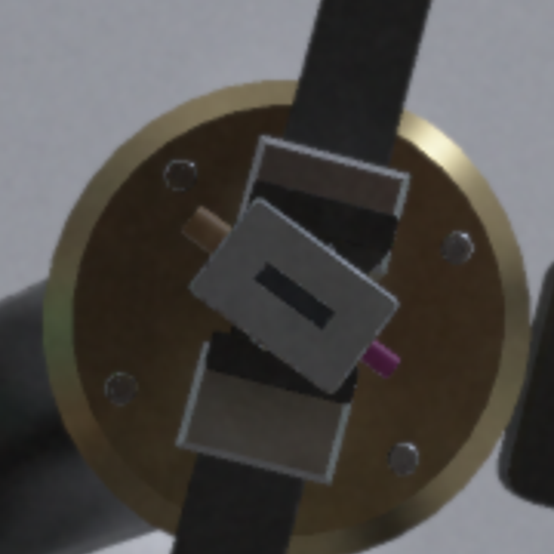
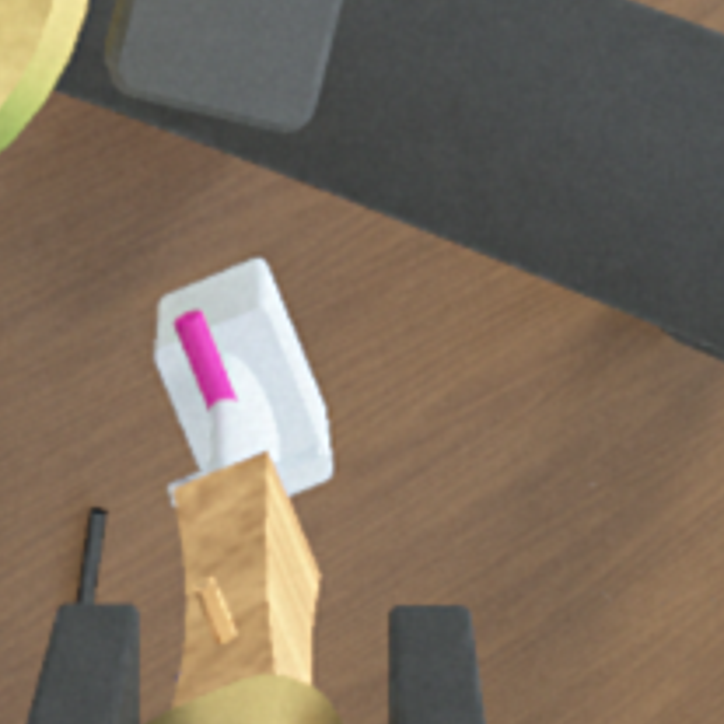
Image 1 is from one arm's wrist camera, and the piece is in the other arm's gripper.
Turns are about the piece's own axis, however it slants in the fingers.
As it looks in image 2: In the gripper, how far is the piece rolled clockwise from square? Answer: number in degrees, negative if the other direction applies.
-22
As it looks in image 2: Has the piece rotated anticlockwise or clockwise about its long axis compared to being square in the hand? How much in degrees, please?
Anticlockwise, 22 degrees
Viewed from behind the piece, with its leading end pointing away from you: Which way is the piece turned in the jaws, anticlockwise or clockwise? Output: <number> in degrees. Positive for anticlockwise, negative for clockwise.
22
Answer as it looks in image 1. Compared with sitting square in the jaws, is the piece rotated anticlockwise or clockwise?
Clockwise
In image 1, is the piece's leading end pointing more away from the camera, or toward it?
Toward
